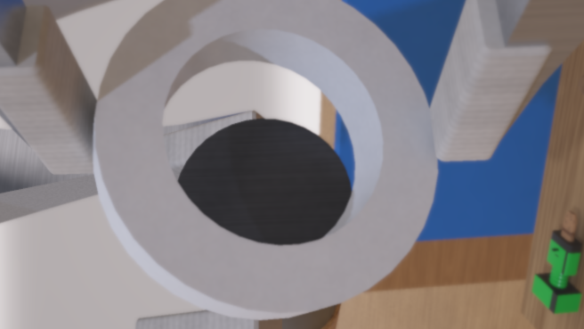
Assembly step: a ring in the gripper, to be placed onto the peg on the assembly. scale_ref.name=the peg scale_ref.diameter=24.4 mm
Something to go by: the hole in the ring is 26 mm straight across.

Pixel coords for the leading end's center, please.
(258, 155)

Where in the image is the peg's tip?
(262, 199)

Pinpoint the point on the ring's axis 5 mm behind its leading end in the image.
(269, 142)

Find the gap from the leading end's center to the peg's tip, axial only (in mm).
8.6 mm

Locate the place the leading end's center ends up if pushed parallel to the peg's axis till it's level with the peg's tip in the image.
(263, 179)

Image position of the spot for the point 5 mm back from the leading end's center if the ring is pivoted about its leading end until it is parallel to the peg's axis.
(255, 139)

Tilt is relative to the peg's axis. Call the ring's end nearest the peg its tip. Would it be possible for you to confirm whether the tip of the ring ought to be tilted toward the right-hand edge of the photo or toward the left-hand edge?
It ought to be tilted toward the right-hand edge.

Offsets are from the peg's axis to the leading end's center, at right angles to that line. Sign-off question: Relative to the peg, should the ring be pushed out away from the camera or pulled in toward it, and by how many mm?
In toward the camera, 2.7 mm

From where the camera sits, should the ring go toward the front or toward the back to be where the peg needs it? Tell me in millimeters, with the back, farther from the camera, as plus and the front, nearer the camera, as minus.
-2.7 mm

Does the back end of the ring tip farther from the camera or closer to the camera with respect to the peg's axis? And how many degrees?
Closer, 8°

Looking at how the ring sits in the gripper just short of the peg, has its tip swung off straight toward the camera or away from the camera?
Its tip has swung 8° away from the camera.

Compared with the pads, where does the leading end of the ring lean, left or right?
Left
